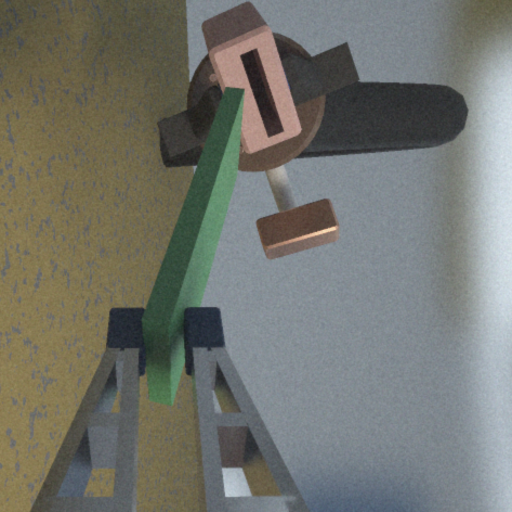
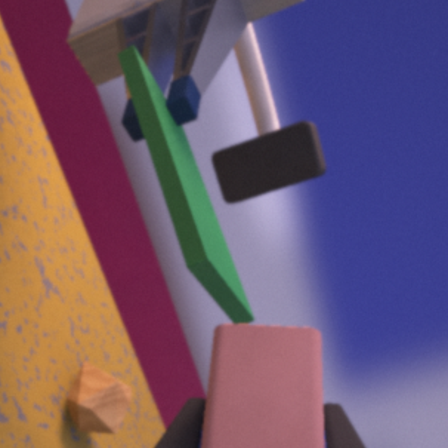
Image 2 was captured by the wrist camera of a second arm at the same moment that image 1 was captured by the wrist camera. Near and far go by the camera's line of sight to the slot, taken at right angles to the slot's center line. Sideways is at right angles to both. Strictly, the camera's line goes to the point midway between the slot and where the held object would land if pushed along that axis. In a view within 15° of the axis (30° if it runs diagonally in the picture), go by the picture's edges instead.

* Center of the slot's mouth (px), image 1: (262, 94)
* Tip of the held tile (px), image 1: (232, 133)
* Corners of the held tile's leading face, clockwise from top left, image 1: (225, 86), (244, 88), (237, 174), (220, 172)
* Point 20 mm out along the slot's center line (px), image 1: (271, 112)
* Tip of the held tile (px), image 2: (224, 296)
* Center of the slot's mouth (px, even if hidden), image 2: (273, 380)
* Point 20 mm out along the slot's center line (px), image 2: (275, 323)
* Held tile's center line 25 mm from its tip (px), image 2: (202, 235)
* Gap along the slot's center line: 33 mm
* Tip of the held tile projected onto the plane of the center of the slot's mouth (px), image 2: (215, 386)
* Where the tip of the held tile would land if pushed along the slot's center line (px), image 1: (223, 102)
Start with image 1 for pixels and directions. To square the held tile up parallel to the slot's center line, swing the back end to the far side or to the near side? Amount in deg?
Near side, 6 deg
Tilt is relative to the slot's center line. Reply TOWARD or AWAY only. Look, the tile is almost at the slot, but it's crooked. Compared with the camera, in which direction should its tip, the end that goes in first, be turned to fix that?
AWAY
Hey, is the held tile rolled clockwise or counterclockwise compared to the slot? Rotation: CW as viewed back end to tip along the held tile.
Clockwise
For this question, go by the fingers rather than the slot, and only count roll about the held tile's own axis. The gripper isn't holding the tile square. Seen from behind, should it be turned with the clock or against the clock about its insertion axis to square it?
It should be turned with the clock.
